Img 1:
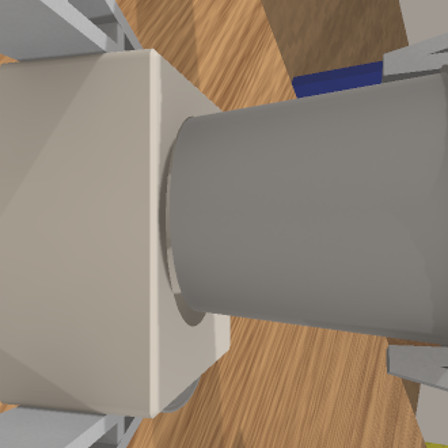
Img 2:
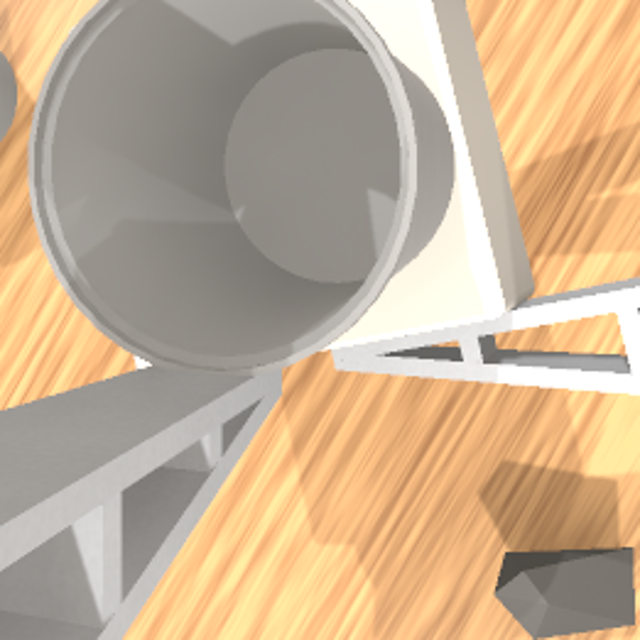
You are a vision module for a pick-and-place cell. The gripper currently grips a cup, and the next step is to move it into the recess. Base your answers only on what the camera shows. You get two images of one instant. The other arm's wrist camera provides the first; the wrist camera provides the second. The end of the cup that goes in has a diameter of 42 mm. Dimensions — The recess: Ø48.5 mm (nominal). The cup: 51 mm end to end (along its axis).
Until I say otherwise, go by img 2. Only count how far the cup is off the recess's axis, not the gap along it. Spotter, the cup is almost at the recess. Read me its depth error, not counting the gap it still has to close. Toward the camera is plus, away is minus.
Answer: +8.6 mm

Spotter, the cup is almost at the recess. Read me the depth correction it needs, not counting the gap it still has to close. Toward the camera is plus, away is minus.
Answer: -8.6 mm
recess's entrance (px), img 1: (196, 221)
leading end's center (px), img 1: (198, 214)
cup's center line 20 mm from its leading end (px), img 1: (291, 212)
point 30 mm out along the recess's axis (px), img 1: (330, 220)
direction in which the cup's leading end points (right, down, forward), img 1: [-0.95, 0.01, 0.31]
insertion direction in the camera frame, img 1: [-0.95, 0.00, 0.31]
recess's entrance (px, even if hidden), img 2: (292, 169)
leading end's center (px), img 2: (333, 165)
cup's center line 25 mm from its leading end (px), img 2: (280, 165)
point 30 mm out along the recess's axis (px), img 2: (220, 168)
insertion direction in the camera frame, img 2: [0.38, 0.01, 0.93]
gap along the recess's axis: 2.5 mm
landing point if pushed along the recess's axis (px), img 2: (338, 165)
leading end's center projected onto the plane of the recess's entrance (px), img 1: (187, 214)

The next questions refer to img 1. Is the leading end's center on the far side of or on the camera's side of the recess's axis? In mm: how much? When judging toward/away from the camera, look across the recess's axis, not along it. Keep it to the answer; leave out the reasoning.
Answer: camera's side, 8.4 mm

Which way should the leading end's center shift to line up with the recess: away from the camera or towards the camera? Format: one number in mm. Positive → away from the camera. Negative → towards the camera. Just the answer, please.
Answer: 8.4

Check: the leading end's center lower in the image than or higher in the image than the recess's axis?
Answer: higher

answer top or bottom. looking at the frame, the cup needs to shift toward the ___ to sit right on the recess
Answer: bottom

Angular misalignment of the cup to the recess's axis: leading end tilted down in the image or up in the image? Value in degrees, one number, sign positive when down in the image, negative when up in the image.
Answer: 1
